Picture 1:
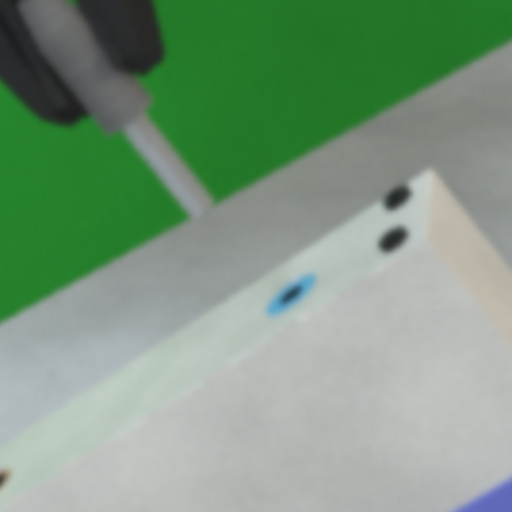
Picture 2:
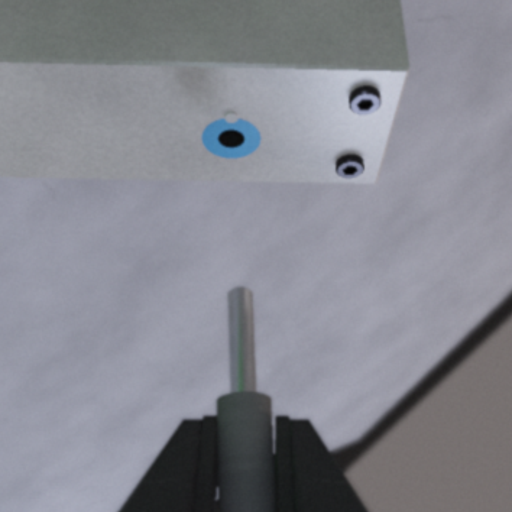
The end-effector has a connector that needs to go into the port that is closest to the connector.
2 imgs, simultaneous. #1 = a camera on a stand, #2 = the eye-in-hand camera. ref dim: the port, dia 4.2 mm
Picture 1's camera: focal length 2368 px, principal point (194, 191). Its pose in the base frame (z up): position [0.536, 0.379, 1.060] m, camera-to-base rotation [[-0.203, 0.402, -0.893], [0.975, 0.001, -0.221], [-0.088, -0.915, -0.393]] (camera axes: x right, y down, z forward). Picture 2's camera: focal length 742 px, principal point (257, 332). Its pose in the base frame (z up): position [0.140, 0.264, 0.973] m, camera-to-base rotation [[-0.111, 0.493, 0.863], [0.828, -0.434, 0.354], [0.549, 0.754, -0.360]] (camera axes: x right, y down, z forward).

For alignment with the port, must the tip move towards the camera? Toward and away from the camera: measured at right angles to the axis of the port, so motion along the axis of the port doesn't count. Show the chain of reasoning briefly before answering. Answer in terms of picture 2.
Picture 2: tip at (239, 290), port at (231, 138)
Picture 1: tip at (204, 211), port at (291, 294)
Let g be the gap along the axis, d the offset away from picture 2's camera, and s the offset to the right in picture 2
s ≈ 1.5 mm
In picture 2 it looks 22.9 mm out along the axis: 0.75 g + 0.66 d - 0.01 s = 22.9
In picture 1 it looks 17.0 mm out along the axis: 0.95 g - 0.29 d - 0.1 s = 17.0
Solving: g = 21.3 mm, d = 10.5 mm
=> yes

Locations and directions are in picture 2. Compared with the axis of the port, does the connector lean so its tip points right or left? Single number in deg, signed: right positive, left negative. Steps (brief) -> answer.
Tip at (239, 290)
30 mm back along its center line: (246, 482)
If it were straight, that would be at (239, 479)
The difference has a component of 7.5 px right
At about 7.21 px/mm, that's 7.5 / 7.21 = 1.0 mm
Its tail end leans asin(1.0 / 30) = 2° that way, so its tip points left
=> -2

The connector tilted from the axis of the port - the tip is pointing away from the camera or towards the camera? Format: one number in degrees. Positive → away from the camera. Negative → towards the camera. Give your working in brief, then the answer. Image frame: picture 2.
If it were straight, the connector would be seen about 60° from end-on
It's seen about 63° from end-on
Its tail end leans 63 - 60 = 3° away from the camera, so its tip points towards the camera
=> -3

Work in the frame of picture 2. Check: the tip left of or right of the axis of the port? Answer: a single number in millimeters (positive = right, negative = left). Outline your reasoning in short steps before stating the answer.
Tip at (239, 290), port at (231, 138)
Gap along the axis ≈ 21.3 mm
Pushed straight in, it lands at (240, 181)
Its miss has a component of 9.0 px right
Scale that way ≈ 6.15 px/mm
Offset = 9.0 / 6.15 = 1.5 mm
=> +1.5

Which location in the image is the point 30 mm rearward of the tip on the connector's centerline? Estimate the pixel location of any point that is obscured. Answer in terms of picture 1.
(76, 50)

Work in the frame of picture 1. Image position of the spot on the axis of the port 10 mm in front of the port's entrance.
(250, 244)

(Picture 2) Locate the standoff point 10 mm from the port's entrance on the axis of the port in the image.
(230, 190)

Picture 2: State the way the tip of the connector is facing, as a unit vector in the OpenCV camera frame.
[-0.04, -0.92, 0.40]

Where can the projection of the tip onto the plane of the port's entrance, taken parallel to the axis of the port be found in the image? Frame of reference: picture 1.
(294, 321)

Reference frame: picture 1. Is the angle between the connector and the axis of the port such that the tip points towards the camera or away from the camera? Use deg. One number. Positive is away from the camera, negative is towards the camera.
+4

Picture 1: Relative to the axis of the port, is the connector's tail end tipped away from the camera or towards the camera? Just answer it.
towards
